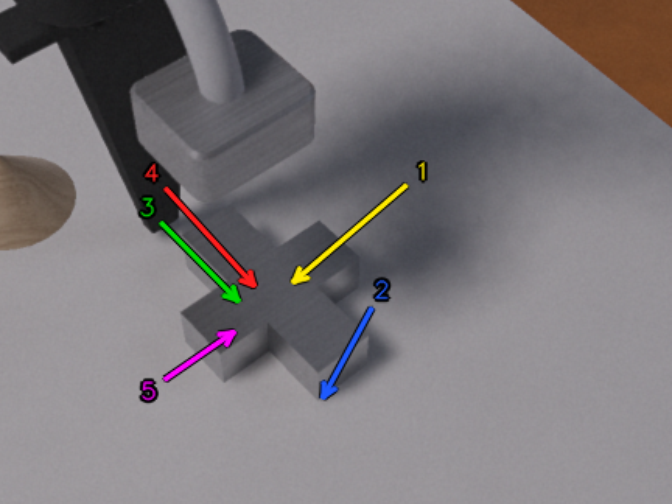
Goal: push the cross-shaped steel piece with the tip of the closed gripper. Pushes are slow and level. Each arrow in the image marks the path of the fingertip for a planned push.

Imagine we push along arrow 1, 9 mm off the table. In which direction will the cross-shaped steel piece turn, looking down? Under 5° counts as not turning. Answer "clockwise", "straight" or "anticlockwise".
straight
